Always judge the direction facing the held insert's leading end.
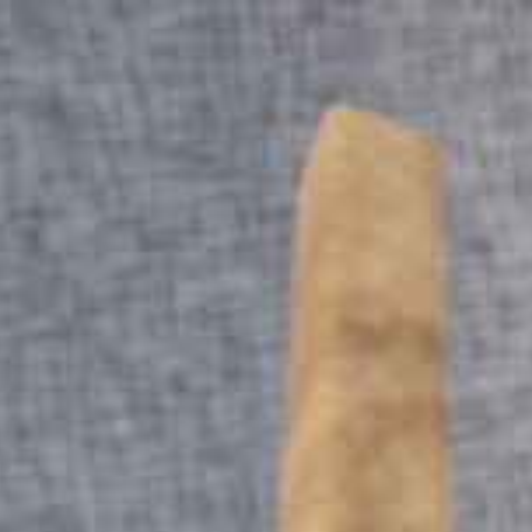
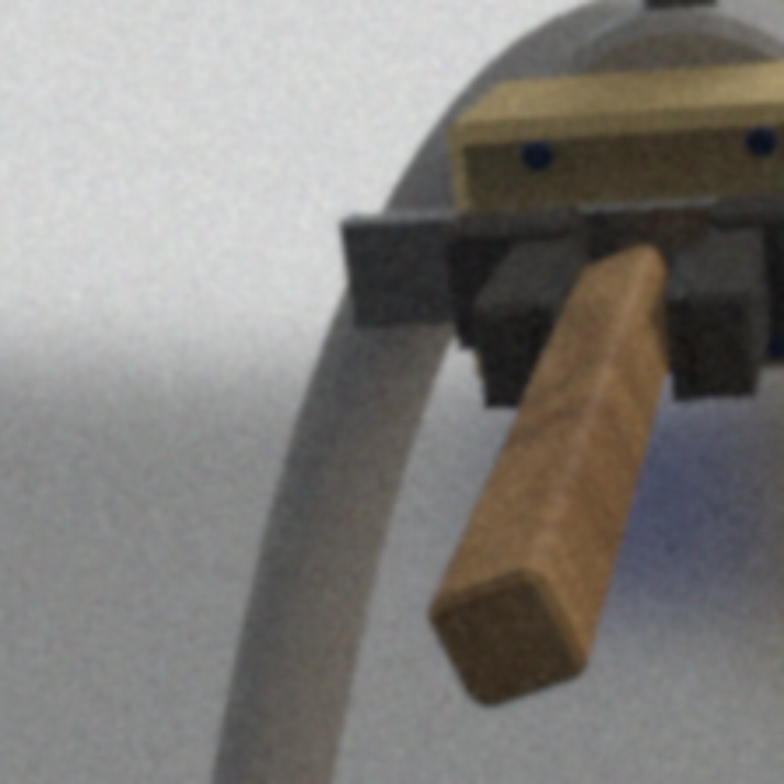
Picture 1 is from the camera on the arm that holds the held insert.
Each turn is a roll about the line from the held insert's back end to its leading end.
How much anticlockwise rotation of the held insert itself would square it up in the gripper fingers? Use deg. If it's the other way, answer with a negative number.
-19
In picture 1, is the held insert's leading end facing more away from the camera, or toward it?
Away
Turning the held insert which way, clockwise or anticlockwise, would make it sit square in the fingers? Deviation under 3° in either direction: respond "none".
Clockwise
